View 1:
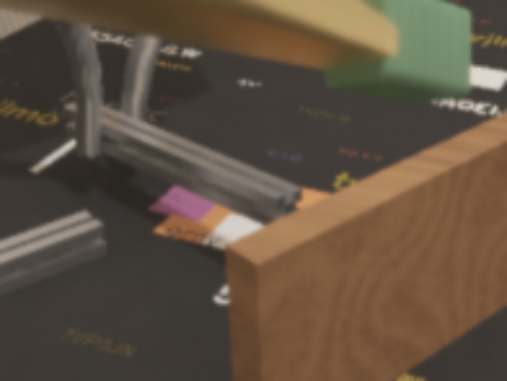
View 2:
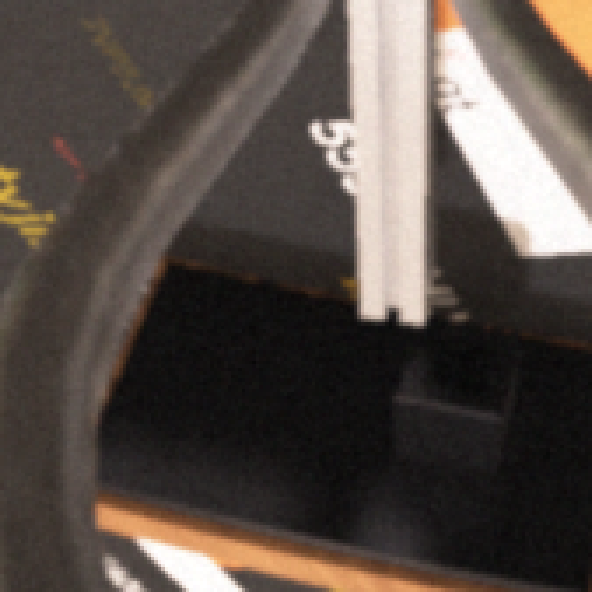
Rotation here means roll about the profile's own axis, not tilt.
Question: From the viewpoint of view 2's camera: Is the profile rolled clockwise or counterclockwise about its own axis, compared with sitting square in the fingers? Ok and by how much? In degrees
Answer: clockwise, 9°

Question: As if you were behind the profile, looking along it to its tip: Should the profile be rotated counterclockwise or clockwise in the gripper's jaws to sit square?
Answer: counterclockwise

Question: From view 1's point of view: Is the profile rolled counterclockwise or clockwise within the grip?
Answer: counterclockwise
